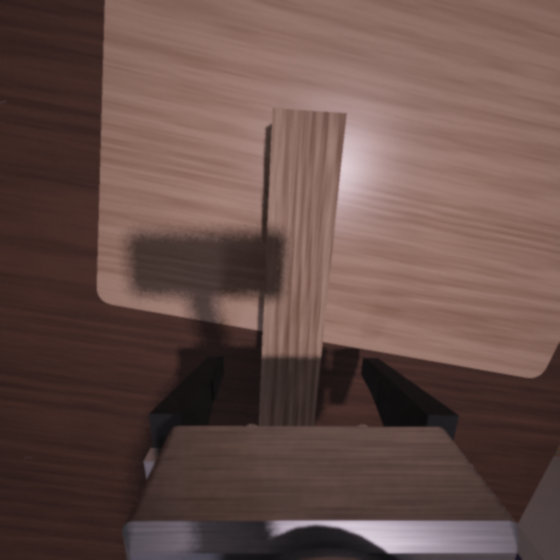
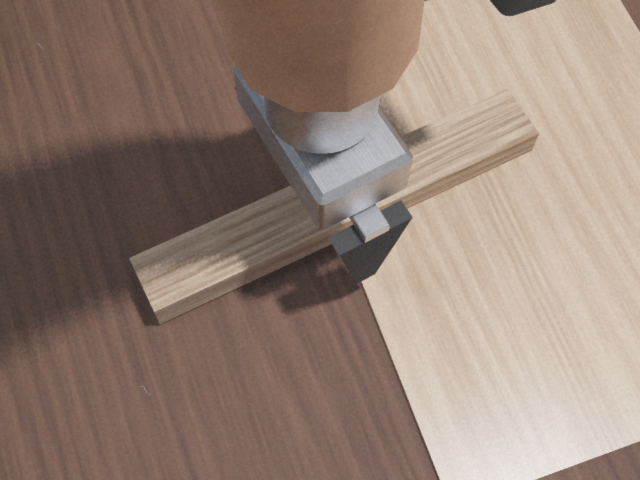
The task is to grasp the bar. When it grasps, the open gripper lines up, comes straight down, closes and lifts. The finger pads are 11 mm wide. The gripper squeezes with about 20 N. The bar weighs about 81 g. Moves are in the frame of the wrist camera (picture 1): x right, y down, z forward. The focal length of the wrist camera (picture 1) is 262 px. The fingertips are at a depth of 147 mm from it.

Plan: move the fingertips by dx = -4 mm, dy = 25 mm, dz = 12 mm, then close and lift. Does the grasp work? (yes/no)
yes

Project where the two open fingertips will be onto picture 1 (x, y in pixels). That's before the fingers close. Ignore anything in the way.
[221, 399] and [348, 400]
